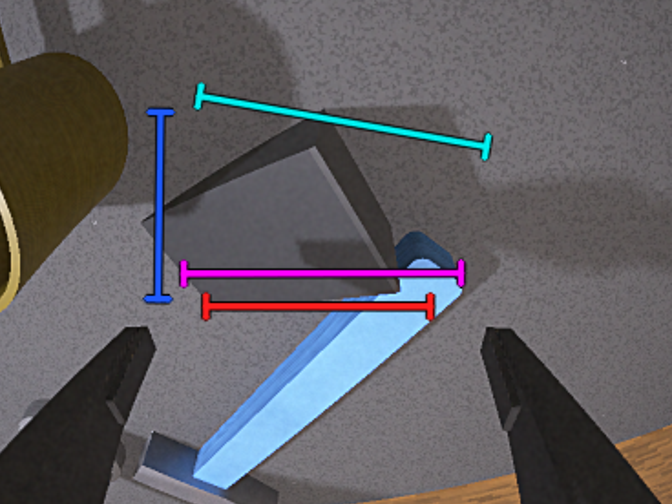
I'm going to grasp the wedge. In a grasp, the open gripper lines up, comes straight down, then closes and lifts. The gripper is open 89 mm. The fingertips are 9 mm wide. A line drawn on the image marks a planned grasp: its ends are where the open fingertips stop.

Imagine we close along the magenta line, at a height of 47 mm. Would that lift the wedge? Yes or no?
No
